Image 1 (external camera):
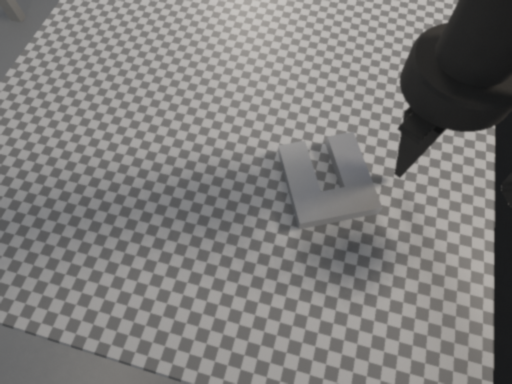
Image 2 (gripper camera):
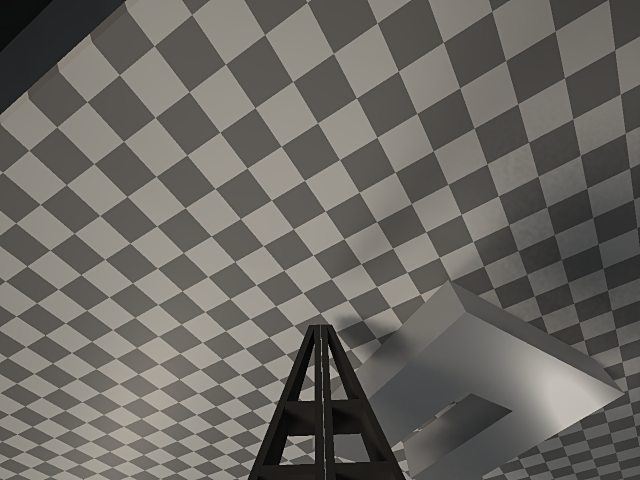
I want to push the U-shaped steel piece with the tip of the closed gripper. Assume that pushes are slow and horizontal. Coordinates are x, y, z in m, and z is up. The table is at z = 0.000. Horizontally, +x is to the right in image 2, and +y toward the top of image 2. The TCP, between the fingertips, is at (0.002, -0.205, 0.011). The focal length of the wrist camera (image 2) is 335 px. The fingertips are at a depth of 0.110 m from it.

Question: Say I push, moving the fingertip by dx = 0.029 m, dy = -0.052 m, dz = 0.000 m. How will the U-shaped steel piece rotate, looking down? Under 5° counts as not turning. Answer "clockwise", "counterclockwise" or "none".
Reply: counterclockwise
